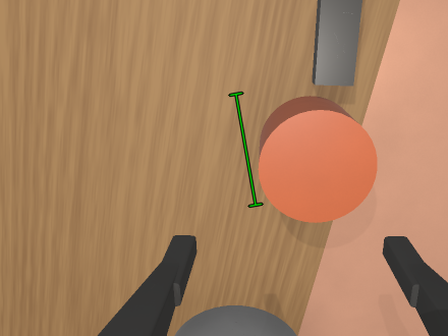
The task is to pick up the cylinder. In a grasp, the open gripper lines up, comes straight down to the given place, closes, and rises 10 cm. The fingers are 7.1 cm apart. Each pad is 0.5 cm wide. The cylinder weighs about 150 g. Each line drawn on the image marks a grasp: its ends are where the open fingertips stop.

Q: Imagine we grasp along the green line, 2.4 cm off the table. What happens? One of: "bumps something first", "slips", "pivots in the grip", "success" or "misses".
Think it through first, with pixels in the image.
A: Open fingertips: (236, 94) and (255, 205)
Way in: clear.
Between the pads: nothing. They close 0.4 cm to the side of it.
Answer: misses
